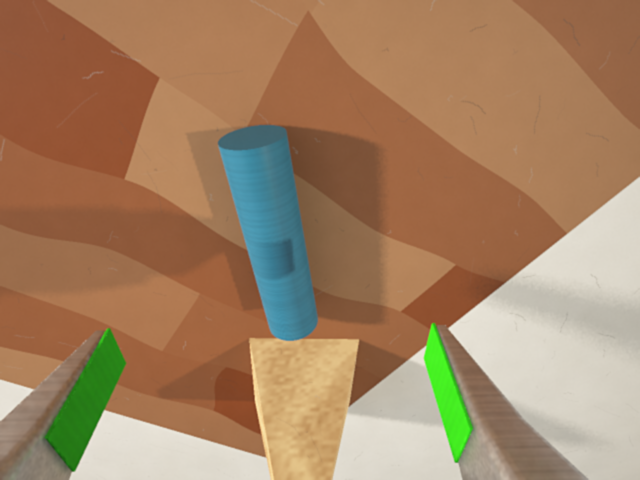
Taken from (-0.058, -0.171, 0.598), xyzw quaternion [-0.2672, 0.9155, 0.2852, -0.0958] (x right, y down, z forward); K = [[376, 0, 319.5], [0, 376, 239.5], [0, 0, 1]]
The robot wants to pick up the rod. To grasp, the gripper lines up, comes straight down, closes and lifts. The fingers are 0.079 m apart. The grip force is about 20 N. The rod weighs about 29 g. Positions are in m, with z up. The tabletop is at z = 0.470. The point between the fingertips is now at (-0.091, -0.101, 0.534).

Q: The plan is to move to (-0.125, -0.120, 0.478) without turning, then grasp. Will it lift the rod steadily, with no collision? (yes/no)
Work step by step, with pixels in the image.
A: Open fingertips: (284, 231) and (487, 228)
Their height above the table: 0.008 m
Way in: a finger hits the rod at (275, 264).
Answer: no

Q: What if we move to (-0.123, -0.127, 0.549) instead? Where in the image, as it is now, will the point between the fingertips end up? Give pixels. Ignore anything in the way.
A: (452, 378)

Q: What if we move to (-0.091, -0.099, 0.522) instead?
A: (273, 313)

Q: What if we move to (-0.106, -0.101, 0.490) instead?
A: (318, 260)
